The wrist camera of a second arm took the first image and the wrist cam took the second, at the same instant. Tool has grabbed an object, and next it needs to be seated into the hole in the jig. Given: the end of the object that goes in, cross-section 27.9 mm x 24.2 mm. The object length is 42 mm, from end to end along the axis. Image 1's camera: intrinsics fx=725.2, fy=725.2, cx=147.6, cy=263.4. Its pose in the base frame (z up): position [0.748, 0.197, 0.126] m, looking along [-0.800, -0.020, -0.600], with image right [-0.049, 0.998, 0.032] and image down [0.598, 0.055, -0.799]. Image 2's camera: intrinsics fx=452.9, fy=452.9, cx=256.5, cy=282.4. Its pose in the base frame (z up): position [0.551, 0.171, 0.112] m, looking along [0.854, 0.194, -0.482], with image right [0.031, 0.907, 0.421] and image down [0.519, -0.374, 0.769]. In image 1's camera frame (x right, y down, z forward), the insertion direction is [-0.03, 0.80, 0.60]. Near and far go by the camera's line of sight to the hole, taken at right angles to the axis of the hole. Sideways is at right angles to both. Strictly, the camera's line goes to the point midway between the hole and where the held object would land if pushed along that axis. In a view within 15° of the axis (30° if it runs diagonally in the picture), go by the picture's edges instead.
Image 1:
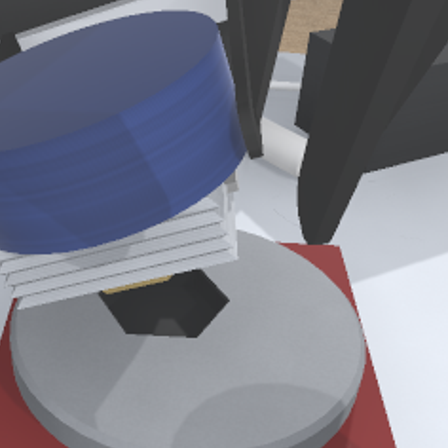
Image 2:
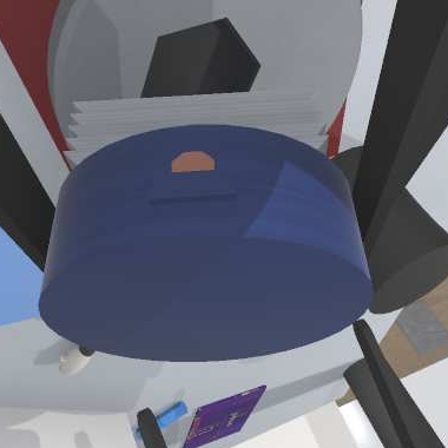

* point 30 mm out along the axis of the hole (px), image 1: (169, 185)
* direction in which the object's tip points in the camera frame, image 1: [0.32, 0.75, 0.58]
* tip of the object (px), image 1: (141, 252)
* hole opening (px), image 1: (163, 296)
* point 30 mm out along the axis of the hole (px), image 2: (254, 165)
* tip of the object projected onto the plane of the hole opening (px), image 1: (139, 307)
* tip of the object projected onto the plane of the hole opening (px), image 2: (183, 106)
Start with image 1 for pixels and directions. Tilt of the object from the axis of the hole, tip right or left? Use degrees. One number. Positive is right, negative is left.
21
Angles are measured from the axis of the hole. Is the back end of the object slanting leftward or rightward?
It slants leftward.
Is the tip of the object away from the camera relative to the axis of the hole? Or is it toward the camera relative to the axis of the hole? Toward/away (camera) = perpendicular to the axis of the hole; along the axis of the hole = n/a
toward
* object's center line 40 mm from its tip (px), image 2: (210, 303)
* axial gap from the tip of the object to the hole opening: 15 mm
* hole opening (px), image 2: (201, 84)
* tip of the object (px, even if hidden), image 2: (206, 145)
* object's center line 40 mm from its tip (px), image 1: (69, 88)
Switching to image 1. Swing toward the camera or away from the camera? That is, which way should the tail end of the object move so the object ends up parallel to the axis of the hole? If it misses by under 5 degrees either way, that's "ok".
ok
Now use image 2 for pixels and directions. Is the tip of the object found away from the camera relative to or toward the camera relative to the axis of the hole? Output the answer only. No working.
away
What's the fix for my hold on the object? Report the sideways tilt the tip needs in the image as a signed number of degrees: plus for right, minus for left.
-20°
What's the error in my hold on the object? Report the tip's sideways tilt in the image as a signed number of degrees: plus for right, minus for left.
20°
